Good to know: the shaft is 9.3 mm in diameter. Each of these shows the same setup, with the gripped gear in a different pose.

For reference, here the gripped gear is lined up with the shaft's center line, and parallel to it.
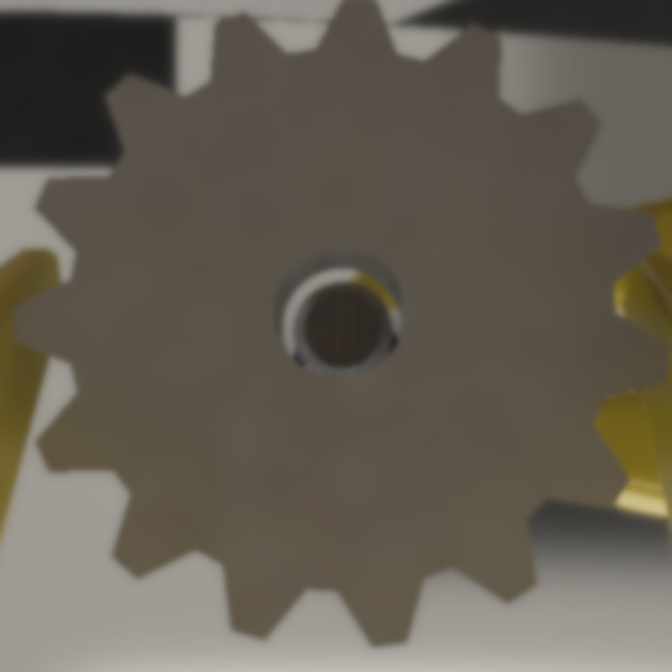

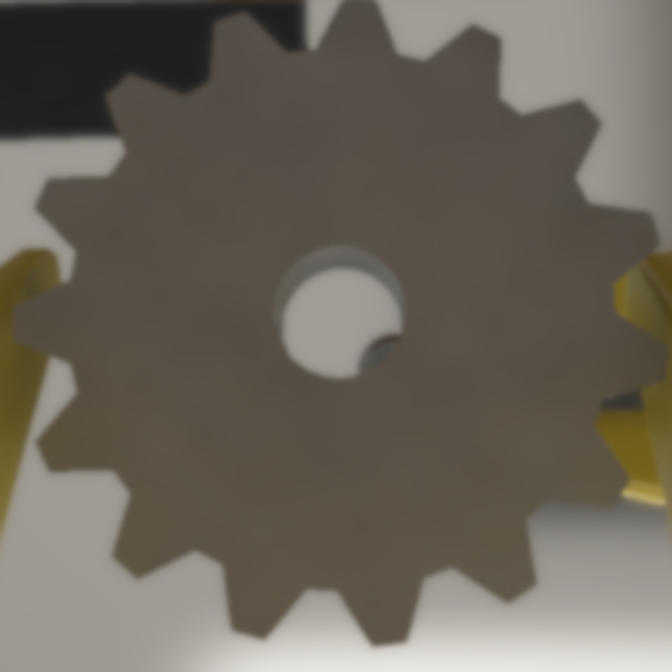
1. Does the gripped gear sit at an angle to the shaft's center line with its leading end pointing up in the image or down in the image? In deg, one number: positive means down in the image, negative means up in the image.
2
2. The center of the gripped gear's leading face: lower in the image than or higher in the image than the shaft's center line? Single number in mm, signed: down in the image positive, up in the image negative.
-2.6

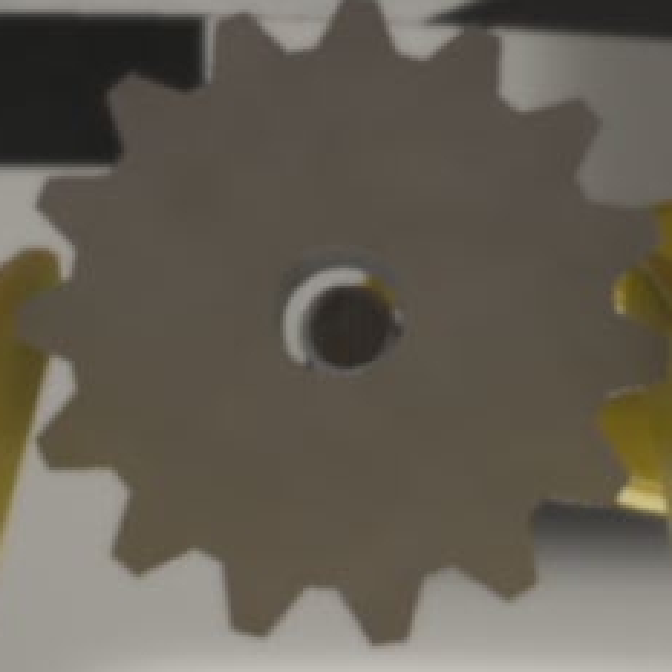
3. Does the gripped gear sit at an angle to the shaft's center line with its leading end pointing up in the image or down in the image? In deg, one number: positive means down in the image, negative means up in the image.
1
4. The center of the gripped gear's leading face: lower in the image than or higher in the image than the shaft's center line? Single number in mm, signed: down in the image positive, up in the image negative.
-0.1

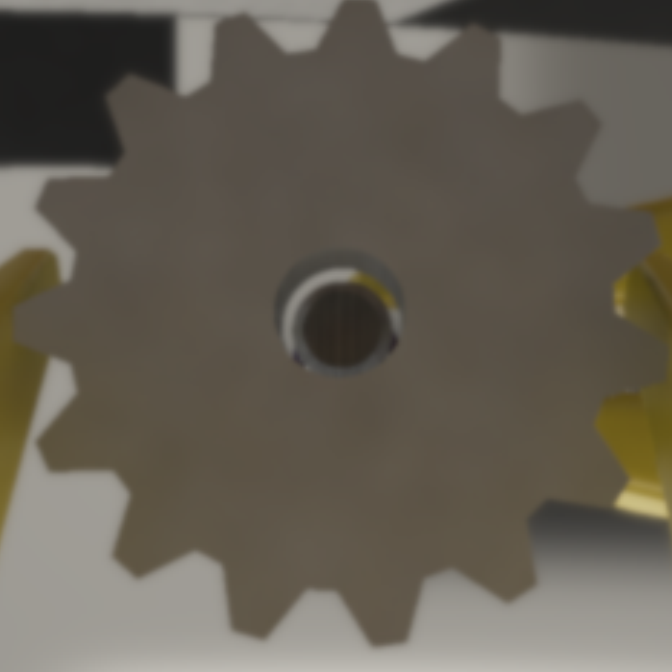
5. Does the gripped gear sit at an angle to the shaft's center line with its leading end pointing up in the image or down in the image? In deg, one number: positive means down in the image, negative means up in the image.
0
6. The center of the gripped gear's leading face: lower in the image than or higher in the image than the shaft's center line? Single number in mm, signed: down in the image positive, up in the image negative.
-0.1

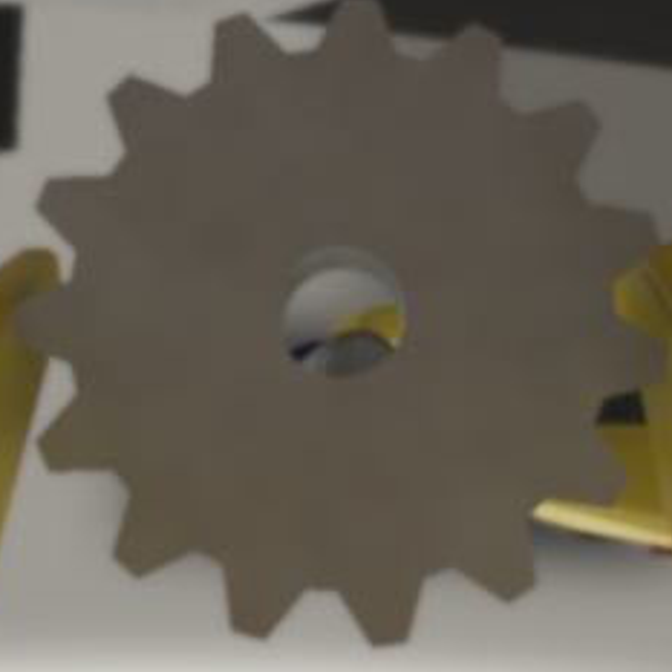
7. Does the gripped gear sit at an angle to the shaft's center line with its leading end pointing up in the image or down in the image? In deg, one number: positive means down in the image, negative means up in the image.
0
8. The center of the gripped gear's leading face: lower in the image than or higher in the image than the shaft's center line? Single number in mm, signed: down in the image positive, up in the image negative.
-3.4

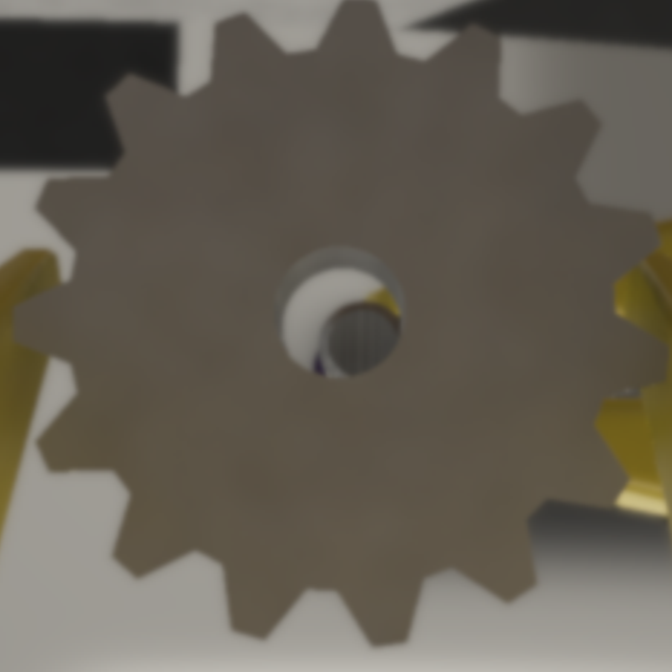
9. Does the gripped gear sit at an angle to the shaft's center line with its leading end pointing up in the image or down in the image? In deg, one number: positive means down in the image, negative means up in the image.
0
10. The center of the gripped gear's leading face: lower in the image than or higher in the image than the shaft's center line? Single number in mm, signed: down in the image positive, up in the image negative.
-0.1

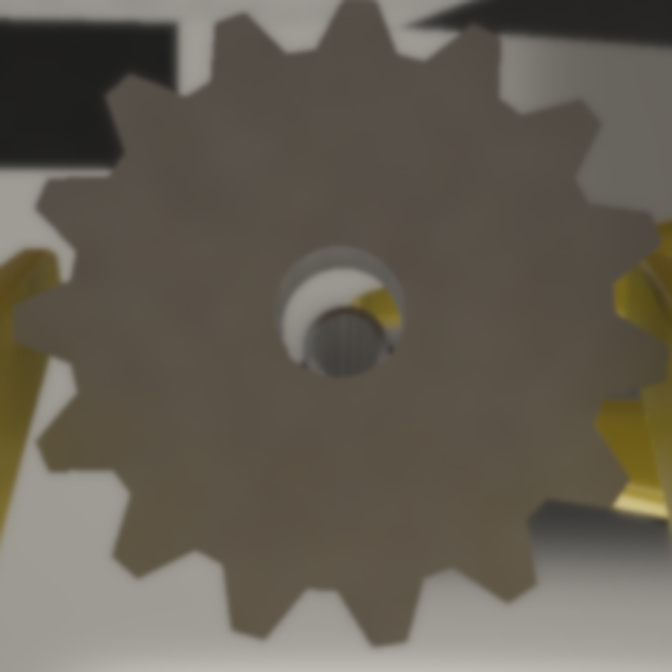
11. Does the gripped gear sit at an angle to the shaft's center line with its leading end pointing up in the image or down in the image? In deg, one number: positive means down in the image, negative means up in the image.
0
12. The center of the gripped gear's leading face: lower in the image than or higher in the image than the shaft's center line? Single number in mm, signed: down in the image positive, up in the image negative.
0.0

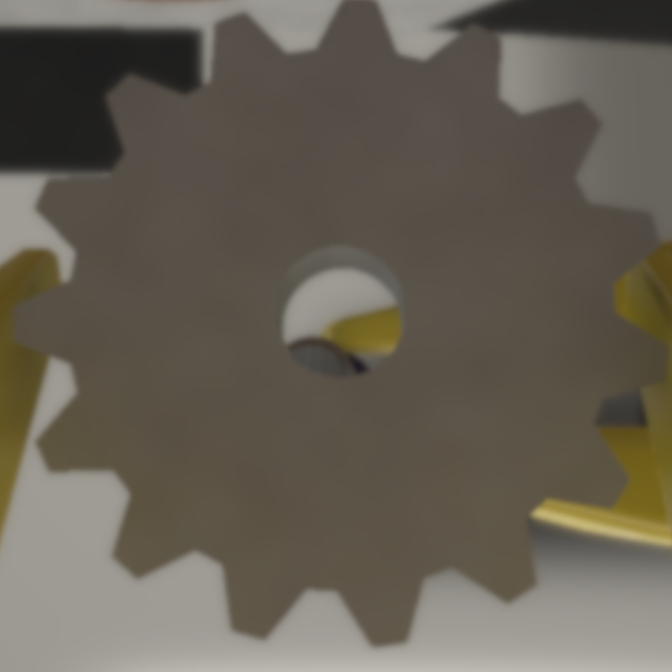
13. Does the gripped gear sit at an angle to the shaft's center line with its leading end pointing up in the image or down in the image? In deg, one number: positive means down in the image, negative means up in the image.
0
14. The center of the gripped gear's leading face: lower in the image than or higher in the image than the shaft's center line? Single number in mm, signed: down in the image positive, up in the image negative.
-3.4
